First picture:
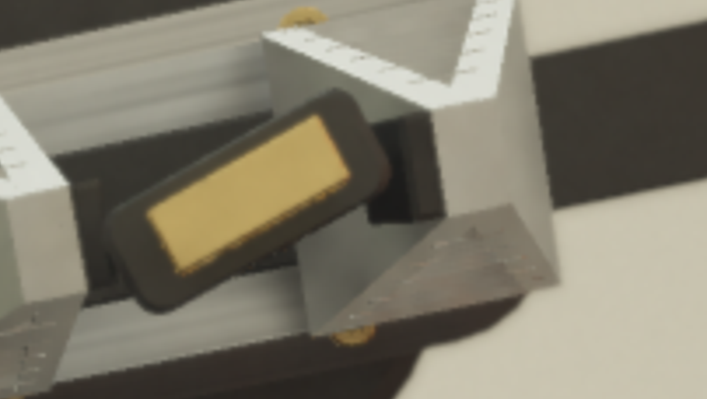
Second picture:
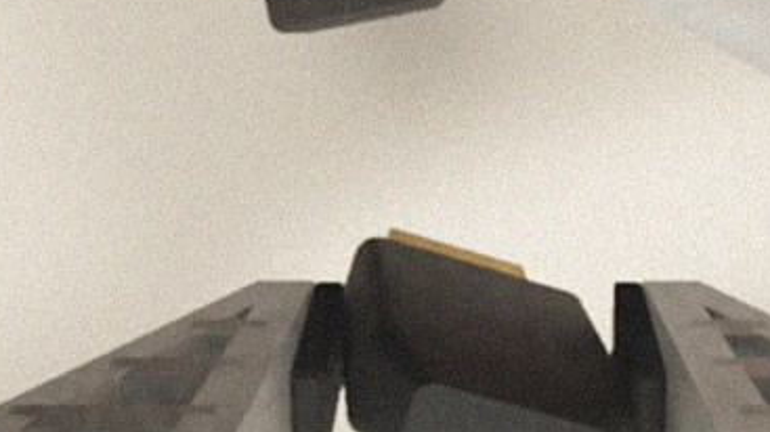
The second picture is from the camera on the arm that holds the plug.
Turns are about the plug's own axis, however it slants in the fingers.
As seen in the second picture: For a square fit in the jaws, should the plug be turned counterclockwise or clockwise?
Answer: Counterclockwise

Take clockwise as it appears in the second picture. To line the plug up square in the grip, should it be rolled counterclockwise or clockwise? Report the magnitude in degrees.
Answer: 18° counterclockwise

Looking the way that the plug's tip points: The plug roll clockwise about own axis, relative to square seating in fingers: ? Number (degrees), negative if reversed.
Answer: 18

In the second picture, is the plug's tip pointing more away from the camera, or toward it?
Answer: Away
